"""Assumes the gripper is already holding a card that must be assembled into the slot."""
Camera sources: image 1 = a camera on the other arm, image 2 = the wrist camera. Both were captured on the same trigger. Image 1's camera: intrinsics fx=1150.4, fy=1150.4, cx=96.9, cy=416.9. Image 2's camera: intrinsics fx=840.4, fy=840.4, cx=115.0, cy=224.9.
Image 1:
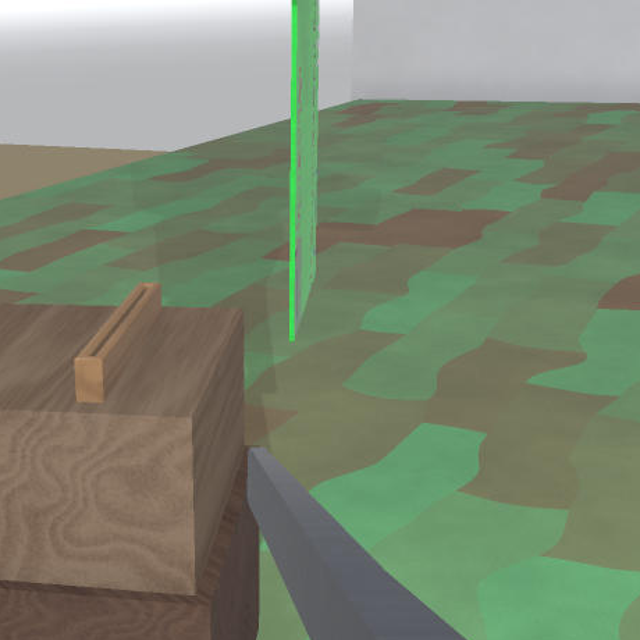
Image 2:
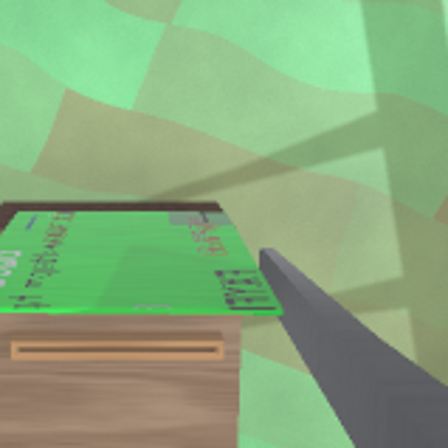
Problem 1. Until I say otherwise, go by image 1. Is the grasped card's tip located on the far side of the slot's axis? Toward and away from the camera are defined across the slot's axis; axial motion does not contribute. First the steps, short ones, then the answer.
Image 1: tip at [303, 305], slot at [121, 316]
Image 2: tip at [121, 213], slot at [117, 351]
Let g be the gap along the axis, d the offset away from image 1's camera, and s the offset to the right in image 1
s ≈ 38.2 mm
In image 1 it looks 0.5 mm out along the axis: 0.96 g + 0.27 d - 0.02 s = 0.5
In image 2 it looks 1.5 mm across the axis (right is positive): -0.99 d - 0.15 s = 1.5
Solving: g = 3.4 mm, d = -7.3 mm
=> No
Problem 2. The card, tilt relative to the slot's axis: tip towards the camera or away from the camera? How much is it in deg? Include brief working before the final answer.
If it were straight, the card would be seen about 74° from end-on
It's seen about 76° from end-on
Its tail end leans 76 - 74 = 2° away from the camera, so its tip points towards the camera
=> 2° towards
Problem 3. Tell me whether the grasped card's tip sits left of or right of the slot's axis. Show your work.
Tip at [303, 305], slot at [121, 316]
Gap along the axis ≈ 3.5 mm
Pushed straight in, it lands at [303, 321]
Its miss has a component of 181.2 px right
Scale that way ≈ 4.75 px/mm
Offset = 181.2 / 4.75 = 38.1 mm
=> Right
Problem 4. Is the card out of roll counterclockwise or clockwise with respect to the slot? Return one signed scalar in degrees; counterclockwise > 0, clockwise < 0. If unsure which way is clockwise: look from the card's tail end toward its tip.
0
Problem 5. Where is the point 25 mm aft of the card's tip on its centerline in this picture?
[305, 183]
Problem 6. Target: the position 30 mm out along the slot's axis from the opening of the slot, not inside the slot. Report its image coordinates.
[116, 176]
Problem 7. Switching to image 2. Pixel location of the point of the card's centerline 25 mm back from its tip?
[120, 233]
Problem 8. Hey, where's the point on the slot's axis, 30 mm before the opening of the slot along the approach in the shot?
[117, 393]
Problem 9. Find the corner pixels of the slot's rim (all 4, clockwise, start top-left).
[21, 348], [212, 348], [212, 353], [21, 353]
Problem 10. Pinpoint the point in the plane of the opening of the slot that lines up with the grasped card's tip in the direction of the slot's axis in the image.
[121, 210]
